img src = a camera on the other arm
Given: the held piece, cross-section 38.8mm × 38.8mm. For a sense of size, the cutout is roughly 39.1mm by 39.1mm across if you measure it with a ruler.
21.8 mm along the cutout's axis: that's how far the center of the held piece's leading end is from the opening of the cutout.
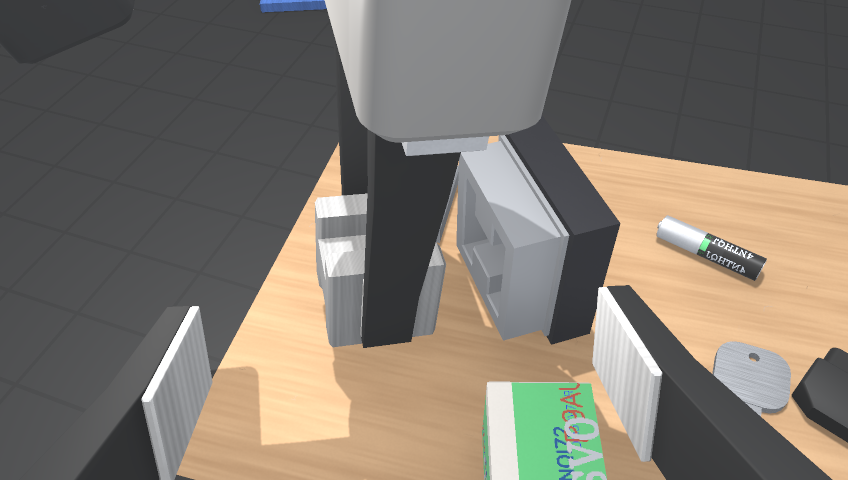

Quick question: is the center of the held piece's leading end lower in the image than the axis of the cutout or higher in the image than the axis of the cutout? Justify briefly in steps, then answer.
Leading end at [428, 261], cutout at [481, 246]
Gap along the axis ≈ 21.8 mm
Pushed straight in, it lands at [482, 247]
Its miss has a component of 1.8 px down in the image
Scale that way ≈ 2.62 px/mm
Offset = 1.8 / 2.62 = 0.7 mm
Answer: lower

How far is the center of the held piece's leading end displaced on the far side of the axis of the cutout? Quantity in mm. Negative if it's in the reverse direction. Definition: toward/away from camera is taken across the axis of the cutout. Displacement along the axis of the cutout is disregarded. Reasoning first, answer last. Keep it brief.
Leading end at [428, 261], cutout at [481, 246]
Gap along the axis ≈ 21.8 mm
Pushed straight in, it lands at [482, 247]
Its miss has a component of 1.2 px toward the camera
Scale that way ≈ 0.73 px/mm
Offset = 1.2 / 0.73 = 1.6 mm
Answer: -1.6

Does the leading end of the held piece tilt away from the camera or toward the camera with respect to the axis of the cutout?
away

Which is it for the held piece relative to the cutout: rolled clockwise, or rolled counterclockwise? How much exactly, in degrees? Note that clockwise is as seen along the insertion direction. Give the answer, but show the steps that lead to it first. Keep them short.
Across its leading end, its midline runs from [417, 228] to [440, 298]
Matched to the cutout, that would run from [417, 228] to [440, 298]
So it's rolled about 0°
Answer: 0°

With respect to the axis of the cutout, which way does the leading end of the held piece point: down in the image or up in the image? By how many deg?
down, 8°
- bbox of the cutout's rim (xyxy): [462, 182, 504, 309]
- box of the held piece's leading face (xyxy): [414, 200, 445, 323]
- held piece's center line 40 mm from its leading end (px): [322, 273]
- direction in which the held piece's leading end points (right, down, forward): [0.97, -0.10, 0.21]
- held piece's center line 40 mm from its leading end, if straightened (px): [324, 288]
